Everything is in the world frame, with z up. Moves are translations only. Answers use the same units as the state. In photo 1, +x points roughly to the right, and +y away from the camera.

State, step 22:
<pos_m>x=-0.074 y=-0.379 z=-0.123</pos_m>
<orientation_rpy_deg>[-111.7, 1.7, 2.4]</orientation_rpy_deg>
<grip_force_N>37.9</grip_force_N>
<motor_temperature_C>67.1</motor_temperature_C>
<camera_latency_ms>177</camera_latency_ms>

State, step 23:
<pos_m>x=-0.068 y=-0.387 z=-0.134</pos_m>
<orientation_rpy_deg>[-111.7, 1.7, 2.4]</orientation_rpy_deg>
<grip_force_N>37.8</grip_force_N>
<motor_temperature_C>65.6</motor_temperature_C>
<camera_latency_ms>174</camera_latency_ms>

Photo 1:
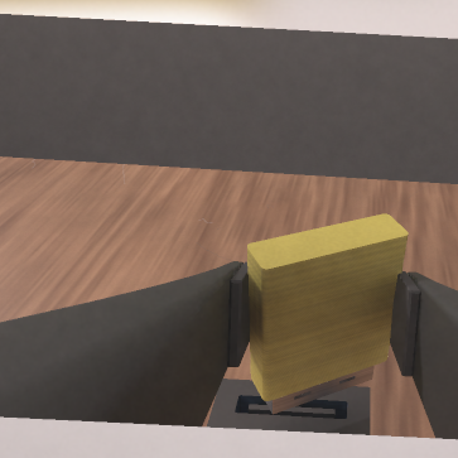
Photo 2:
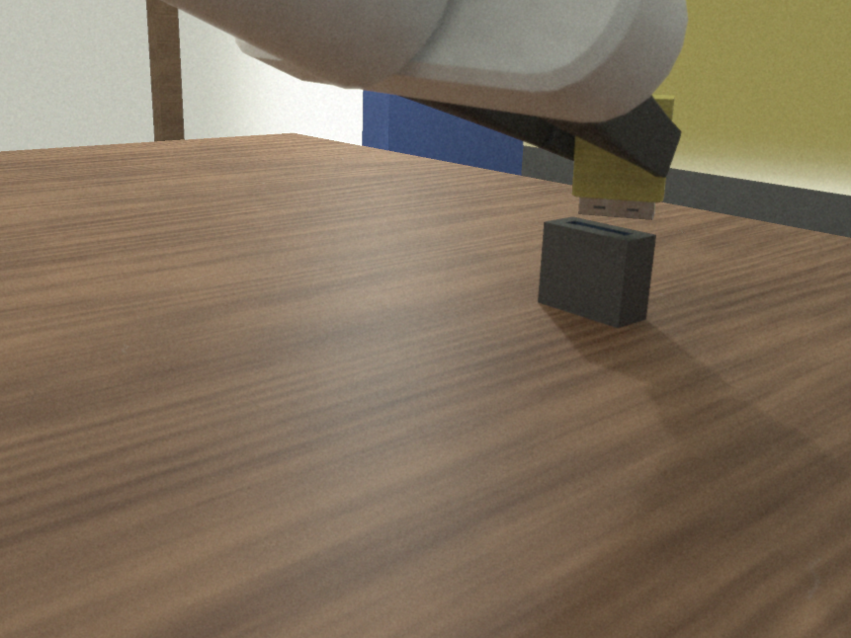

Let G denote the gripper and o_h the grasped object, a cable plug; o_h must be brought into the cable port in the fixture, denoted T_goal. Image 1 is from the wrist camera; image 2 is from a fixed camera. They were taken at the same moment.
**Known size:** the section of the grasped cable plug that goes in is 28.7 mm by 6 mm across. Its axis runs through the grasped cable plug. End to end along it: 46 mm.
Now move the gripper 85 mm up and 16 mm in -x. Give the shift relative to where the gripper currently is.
x=-0.016 y=0.000 z=0.085

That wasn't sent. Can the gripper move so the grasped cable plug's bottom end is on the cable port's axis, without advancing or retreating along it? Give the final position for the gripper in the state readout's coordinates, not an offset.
x=-0.075 y=-0.388 z=-0.134
